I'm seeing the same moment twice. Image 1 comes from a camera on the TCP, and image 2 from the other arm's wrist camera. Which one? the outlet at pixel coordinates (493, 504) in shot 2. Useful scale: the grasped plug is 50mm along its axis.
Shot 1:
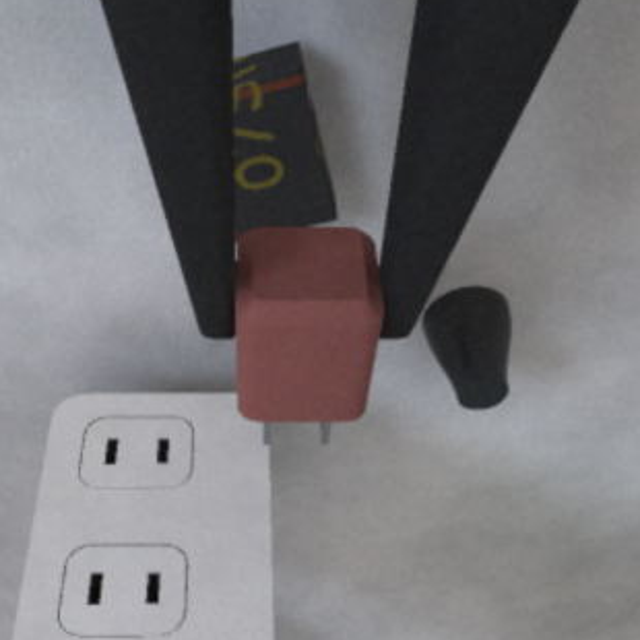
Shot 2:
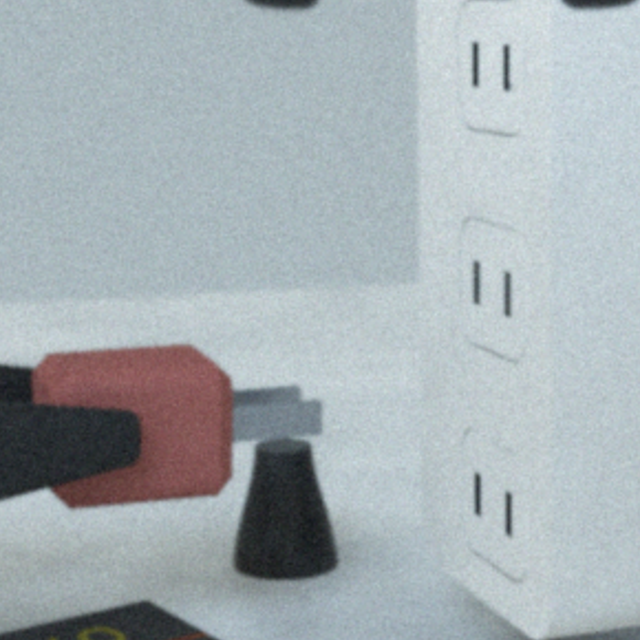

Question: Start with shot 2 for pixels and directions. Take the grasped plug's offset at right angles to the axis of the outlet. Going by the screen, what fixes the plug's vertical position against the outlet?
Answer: Bring it lower
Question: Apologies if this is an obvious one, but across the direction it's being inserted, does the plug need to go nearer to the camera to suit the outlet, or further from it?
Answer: nearer
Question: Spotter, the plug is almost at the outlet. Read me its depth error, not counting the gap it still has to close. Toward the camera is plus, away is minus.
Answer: -33.6 mm
